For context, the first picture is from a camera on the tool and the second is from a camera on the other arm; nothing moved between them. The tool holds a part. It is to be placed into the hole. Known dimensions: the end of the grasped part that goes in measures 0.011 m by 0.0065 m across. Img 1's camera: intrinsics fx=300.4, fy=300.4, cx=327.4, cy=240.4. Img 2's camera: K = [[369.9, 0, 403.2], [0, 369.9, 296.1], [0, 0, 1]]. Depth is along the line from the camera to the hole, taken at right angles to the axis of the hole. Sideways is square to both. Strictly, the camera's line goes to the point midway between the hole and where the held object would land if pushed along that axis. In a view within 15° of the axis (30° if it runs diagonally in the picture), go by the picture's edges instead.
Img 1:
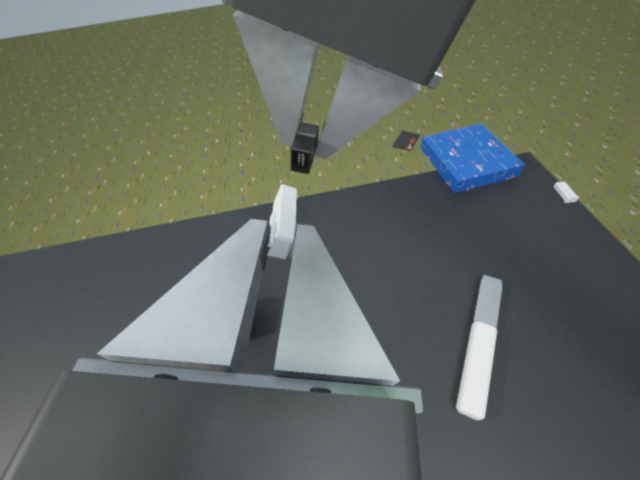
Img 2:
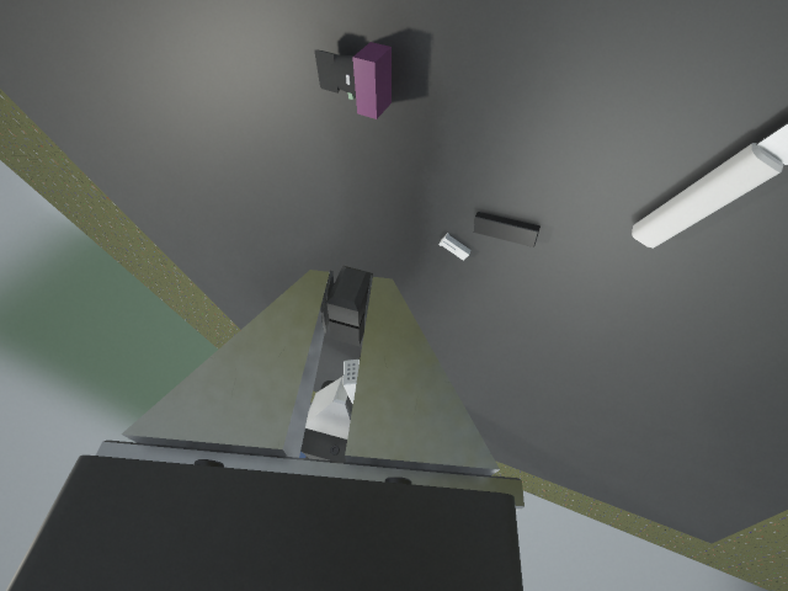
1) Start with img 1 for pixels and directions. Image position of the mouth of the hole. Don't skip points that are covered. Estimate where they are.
[299, 162]

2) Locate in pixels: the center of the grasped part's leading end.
[285, 195]

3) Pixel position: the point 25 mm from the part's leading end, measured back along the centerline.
[281, 242]

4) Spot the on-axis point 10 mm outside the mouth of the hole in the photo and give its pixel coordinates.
[295, 175]

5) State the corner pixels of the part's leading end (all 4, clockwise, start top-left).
[281, 183], [297, 188], [288, 206], [273, 202]

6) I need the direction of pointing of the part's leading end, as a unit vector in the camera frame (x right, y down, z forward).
[-0.04, -0.77, 0.64]

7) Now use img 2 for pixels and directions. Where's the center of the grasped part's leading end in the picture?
[351, 371]

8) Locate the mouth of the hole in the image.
[352, 325]

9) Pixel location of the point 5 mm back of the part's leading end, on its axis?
[353, 377]

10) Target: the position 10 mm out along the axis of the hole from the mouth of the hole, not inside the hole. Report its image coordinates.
[353, 338]

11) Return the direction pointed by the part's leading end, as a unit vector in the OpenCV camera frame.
[-0.10, -0.64, -0.76]

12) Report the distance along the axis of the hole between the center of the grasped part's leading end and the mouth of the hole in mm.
28.8 mm

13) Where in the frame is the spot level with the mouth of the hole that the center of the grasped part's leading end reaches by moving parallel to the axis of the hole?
[348, 338]

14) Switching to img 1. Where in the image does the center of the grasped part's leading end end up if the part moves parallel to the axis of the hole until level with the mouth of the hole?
[300, 153]

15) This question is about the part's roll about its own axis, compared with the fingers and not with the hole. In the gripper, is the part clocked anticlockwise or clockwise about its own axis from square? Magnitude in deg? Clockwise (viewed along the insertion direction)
clockwise, 19°

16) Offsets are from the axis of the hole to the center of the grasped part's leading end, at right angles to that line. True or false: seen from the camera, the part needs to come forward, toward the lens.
False

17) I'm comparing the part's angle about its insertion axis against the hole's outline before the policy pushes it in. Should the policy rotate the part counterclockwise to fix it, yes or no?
Yes.

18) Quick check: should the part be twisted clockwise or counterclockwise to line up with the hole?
counterclockwise

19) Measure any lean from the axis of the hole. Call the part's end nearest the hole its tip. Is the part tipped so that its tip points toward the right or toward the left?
Its tip points toward the left.

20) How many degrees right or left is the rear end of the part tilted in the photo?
11° right.

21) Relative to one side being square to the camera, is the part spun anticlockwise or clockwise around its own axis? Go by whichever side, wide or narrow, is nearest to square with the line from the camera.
clockwise

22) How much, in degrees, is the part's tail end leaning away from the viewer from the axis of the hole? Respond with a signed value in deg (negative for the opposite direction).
-7

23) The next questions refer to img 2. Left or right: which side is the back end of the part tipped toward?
Right

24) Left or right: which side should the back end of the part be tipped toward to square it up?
Left
